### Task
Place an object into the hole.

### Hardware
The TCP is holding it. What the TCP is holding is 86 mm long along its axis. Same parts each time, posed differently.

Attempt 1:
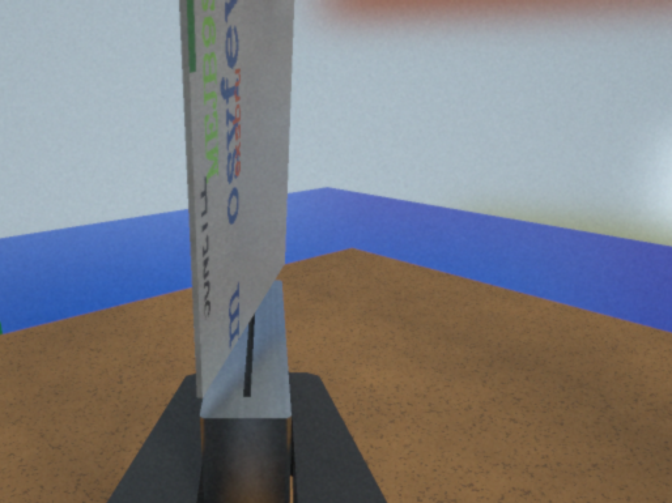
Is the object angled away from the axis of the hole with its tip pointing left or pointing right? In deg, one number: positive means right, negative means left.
-1
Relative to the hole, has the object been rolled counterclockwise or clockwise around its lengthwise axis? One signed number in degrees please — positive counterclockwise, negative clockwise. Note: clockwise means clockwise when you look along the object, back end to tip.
-15
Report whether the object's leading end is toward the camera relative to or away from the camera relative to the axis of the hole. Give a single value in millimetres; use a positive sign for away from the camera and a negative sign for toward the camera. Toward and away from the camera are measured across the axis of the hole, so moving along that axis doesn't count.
-5.5
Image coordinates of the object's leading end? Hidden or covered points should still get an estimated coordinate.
(249, 317)
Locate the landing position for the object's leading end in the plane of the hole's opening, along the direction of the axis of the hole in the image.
(250, 342)
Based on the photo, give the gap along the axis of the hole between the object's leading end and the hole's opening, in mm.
5.1 mm

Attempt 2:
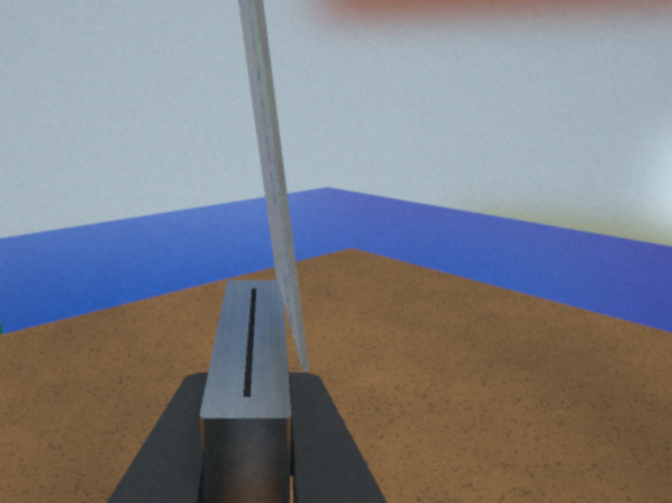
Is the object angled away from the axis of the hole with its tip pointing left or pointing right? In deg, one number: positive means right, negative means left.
8
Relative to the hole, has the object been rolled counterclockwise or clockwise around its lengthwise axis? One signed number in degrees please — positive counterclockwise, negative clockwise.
4
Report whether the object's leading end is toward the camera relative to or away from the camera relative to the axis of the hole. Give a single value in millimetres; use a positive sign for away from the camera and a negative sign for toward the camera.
-3.9
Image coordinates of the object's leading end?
(288, 312)
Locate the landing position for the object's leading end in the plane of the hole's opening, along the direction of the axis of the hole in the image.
(288, 339)
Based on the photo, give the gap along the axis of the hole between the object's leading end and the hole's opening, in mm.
5.6 mm

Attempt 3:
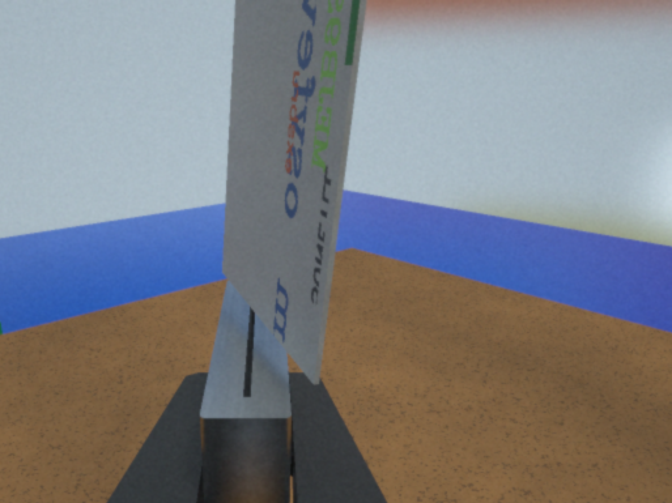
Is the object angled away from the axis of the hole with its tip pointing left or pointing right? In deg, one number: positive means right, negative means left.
-4
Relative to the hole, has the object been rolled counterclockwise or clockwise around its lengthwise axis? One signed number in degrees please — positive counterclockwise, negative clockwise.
19
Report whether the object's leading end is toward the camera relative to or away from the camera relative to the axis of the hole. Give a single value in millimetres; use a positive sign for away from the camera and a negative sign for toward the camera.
-3.1
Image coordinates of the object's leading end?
(260, 318)
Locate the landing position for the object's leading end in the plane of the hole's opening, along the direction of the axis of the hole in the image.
(260, 337)
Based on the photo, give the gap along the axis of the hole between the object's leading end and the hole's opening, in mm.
4.1 mm

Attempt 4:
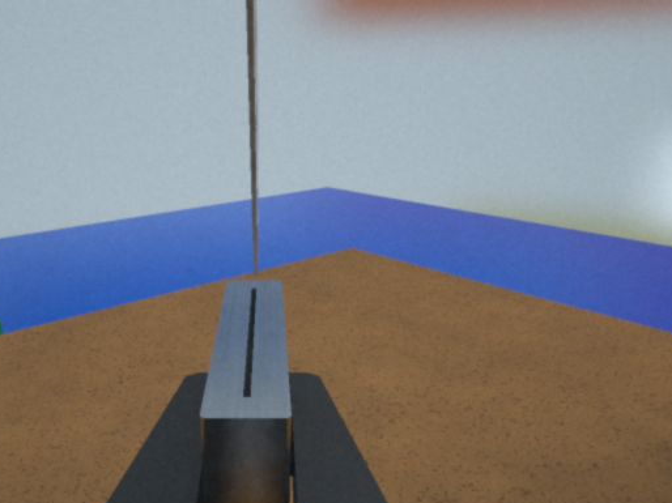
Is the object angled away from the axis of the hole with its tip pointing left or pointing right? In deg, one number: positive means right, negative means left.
1
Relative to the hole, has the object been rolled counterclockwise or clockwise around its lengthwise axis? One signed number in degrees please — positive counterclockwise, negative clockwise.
1
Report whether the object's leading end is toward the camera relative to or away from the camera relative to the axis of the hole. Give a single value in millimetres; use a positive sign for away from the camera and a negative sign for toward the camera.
24.8
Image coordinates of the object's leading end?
(256, 181)
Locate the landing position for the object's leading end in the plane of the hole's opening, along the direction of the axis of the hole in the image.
(256, 291)
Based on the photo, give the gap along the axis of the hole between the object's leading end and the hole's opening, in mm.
26.2 mm
